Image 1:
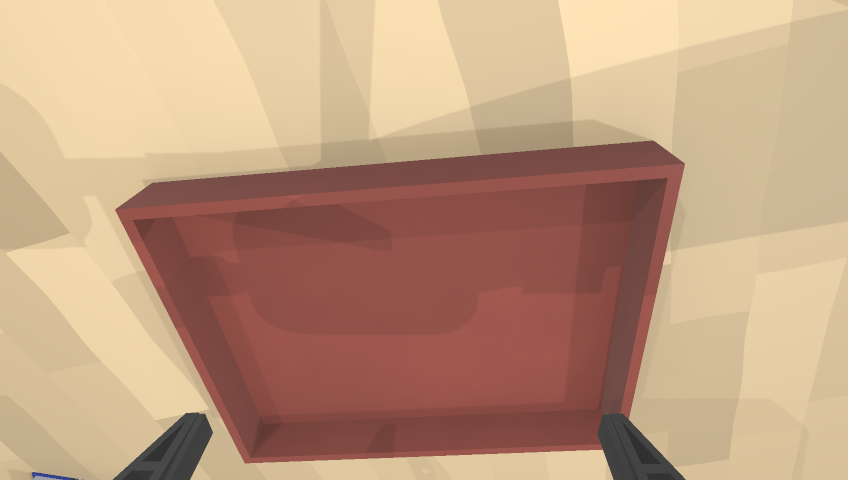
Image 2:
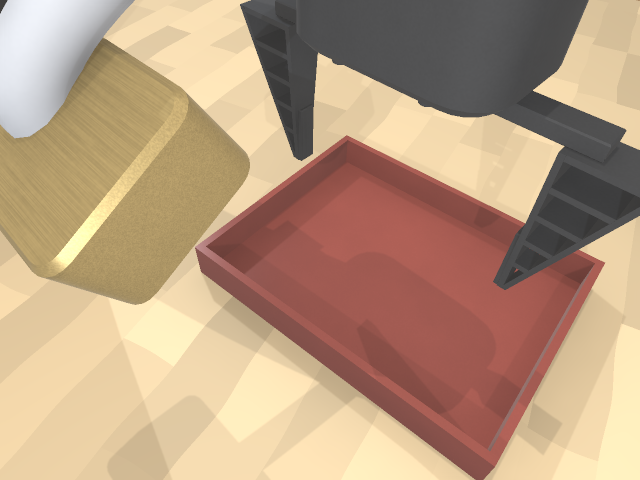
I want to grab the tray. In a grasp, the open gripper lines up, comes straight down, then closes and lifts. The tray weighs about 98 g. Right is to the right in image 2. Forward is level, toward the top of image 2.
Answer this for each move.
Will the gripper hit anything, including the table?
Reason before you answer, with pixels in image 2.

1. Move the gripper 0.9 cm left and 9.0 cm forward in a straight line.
Path of the gripper's tip: [391, 210] to [359, 99]
Height above the table: 6.5 cm to 6.5 cm
Nothing is in the way.
Answer: No
